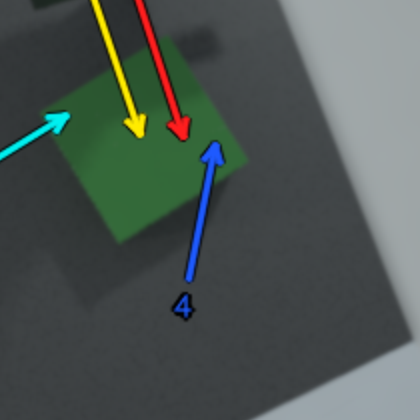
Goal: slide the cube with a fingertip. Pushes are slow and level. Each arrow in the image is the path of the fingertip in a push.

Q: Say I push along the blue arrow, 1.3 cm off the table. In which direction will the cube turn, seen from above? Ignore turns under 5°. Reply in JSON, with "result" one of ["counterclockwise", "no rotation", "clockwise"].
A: {"result": "counterclockwise"}
